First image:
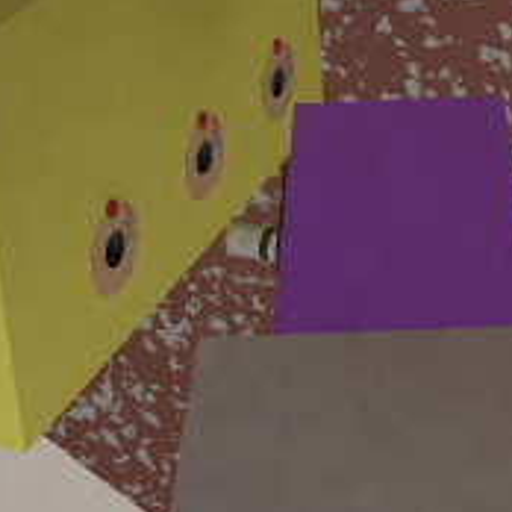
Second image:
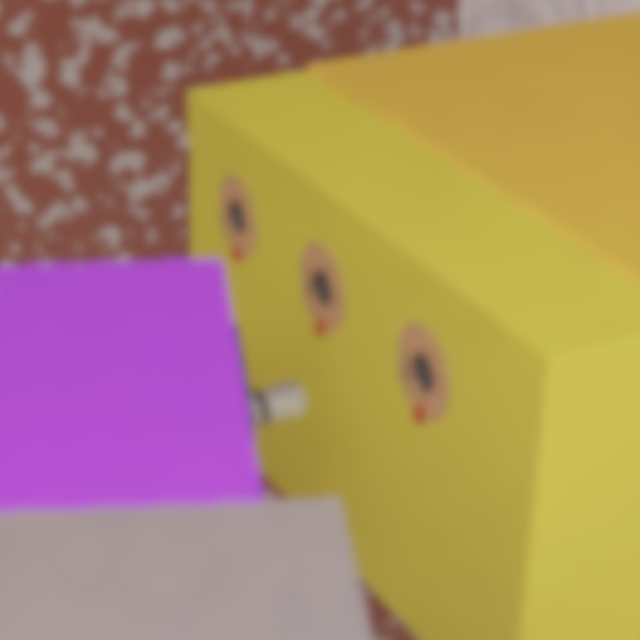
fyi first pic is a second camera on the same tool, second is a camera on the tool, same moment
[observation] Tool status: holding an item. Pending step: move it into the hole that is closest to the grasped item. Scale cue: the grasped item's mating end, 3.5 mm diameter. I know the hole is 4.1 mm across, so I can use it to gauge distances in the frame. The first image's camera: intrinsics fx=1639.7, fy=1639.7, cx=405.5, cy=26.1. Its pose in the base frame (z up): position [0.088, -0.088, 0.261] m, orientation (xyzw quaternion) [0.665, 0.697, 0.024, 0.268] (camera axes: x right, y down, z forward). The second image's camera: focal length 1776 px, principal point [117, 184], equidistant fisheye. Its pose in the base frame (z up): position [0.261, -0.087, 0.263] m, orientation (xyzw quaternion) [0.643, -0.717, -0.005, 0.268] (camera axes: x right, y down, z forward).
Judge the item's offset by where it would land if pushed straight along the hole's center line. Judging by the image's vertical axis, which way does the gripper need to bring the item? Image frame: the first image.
Down

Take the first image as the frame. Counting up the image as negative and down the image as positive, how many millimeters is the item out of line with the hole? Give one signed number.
-3.2 mm
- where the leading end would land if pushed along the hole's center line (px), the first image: [129, 220]

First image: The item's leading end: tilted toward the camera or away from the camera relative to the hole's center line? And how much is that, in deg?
1 degree away

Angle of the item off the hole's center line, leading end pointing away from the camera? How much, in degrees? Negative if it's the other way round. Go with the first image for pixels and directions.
1
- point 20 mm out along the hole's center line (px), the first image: [291, 279]
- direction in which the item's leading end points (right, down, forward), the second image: [0.92, -0.18, 0.35]
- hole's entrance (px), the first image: [115, 248]

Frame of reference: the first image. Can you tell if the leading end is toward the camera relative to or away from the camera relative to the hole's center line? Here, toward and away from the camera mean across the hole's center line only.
away
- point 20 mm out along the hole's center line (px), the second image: [238, 418]
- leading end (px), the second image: [300, 397]
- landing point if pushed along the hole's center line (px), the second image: [405, 370]
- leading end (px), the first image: [229, 236]
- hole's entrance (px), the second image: [423, 371]

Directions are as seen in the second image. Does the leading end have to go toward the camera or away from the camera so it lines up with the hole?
toward
